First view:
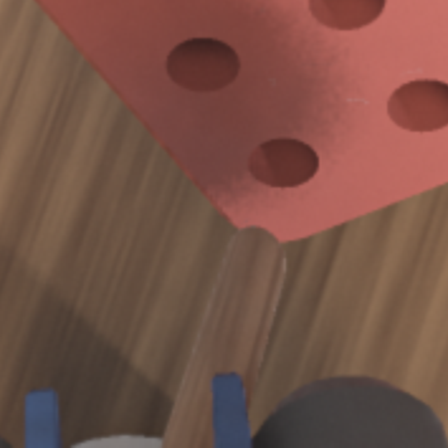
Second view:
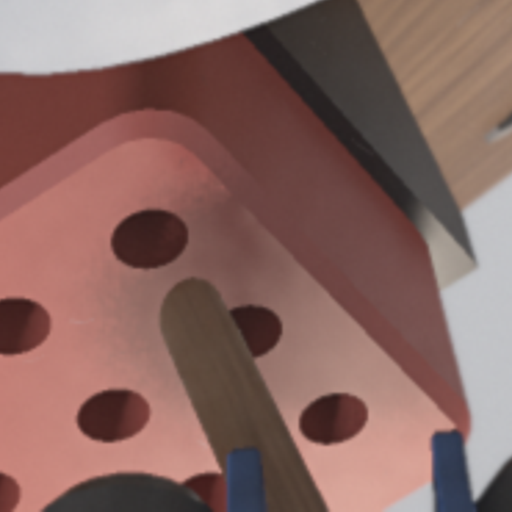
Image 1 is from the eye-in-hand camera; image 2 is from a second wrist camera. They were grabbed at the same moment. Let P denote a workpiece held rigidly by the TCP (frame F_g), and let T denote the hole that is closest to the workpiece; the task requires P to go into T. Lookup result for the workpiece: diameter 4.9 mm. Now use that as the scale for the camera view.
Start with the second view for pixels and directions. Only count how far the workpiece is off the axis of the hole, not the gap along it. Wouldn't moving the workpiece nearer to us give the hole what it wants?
No

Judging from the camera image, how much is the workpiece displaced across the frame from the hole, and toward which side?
2.2 mm toward the right

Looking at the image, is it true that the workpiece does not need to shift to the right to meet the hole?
Yes

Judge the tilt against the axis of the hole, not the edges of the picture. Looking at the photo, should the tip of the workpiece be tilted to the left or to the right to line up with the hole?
To the right.

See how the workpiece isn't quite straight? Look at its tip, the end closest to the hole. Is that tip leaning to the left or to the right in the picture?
Left

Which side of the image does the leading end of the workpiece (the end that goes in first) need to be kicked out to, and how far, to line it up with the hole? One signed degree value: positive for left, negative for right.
-22°
